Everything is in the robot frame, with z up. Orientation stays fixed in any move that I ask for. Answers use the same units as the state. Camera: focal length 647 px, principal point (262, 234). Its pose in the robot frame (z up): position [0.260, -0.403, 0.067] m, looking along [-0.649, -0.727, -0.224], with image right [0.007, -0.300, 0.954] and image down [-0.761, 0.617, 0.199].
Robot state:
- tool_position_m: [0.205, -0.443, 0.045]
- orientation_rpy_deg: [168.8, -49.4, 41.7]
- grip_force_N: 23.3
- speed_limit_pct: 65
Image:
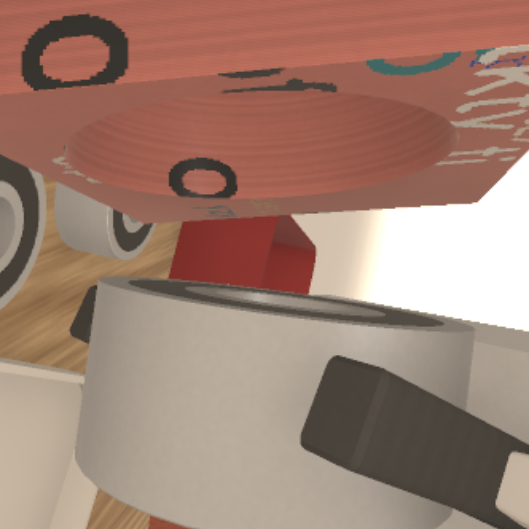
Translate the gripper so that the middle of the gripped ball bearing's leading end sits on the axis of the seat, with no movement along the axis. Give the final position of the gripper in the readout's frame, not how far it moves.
[0.208, -0.439, 0.044]
